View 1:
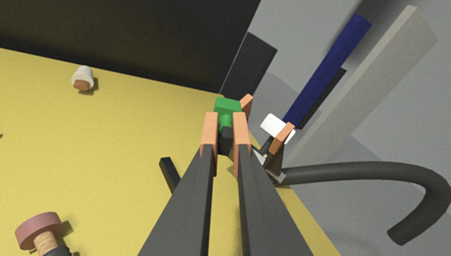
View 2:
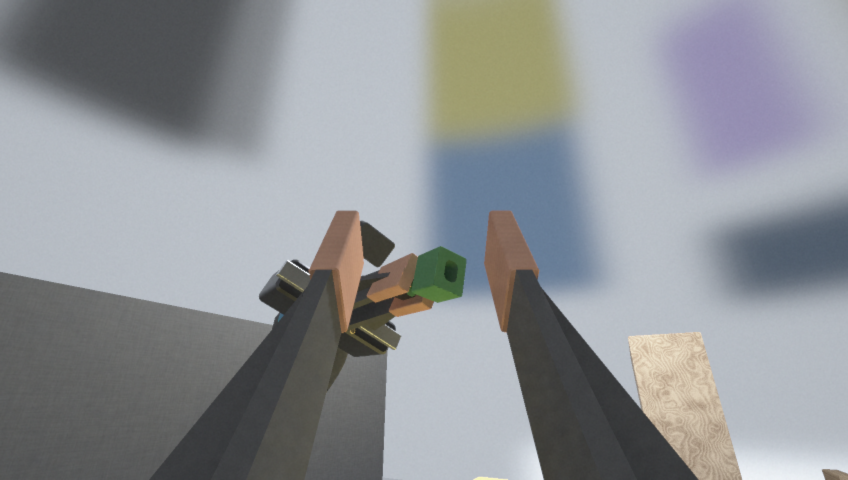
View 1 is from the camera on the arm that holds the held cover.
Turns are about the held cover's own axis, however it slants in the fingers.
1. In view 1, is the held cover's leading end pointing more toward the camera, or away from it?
Away
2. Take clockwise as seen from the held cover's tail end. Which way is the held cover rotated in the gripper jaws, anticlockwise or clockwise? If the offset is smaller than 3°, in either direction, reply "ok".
Clockwise
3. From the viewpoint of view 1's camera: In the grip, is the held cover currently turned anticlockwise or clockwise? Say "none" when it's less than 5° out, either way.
Clockwise
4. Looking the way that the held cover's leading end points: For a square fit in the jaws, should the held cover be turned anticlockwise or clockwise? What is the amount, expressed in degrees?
Anticlockwise, 14°
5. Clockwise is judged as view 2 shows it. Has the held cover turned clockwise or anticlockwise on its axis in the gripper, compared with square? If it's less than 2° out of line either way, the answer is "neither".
Anticlockwise
